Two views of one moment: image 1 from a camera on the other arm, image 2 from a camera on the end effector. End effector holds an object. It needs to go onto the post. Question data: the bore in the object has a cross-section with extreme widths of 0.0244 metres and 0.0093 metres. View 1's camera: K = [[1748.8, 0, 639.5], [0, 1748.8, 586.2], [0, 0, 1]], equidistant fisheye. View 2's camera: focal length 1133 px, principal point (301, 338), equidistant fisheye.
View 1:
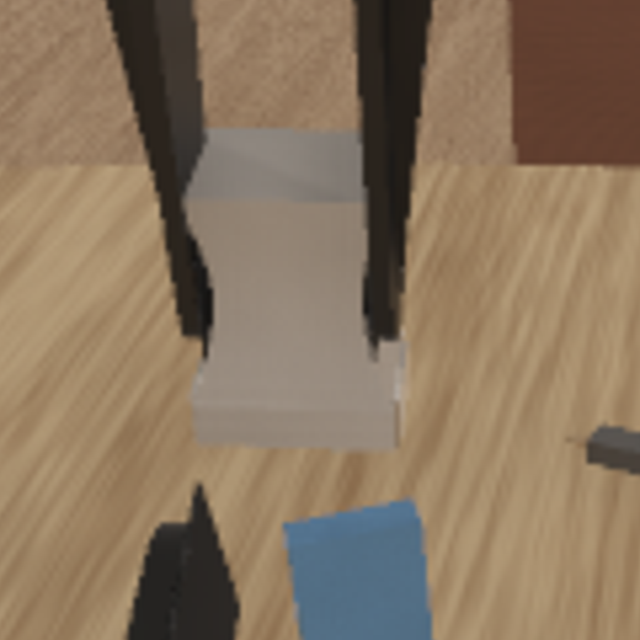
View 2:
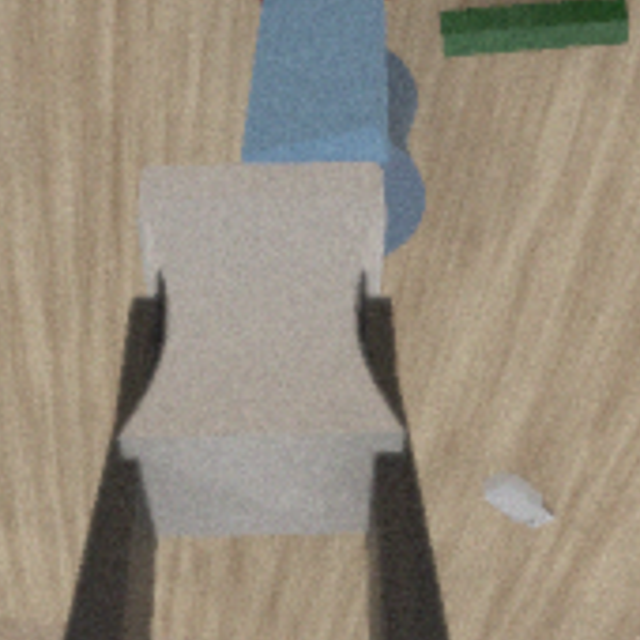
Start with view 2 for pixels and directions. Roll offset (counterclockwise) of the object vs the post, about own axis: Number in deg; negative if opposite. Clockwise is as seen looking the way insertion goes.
-18
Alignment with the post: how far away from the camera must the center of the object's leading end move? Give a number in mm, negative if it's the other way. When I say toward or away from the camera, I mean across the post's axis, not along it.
4.2
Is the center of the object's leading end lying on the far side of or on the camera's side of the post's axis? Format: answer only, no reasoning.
camera's side
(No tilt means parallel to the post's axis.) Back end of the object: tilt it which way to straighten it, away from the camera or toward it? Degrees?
Toward the camera, 5°
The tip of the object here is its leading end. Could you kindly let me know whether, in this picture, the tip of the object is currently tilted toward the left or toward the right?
The tip is tilted toward the left.
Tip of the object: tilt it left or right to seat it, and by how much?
Right by 4°
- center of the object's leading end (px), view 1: (302, 415)
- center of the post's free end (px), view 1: (352, 522)
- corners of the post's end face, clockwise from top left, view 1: (283, 523), (412, 498), (422, 521), (290, 547)
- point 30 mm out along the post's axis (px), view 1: (334, 366)
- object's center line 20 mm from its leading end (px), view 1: (297, 313)
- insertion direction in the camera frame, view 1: [0.00, 0.81, 0.59]
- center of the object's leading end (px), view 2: (262, 209)
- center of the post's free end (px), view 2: (314, 159)
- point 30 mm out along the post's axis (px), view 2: (307, 289)
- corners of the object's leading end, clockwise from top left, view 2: (140, 165), (381, 160), (374, 250), (152, 255)
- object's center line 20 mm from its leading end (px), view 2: (262, 315)
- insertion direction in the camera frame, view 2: [0.04, -0.73, 0.69]
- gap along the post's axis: 18.4 mm
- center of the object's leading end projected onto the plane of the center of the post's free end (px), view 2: (270, 134)
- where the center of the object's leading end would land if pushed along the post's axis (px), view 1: (314, 508)
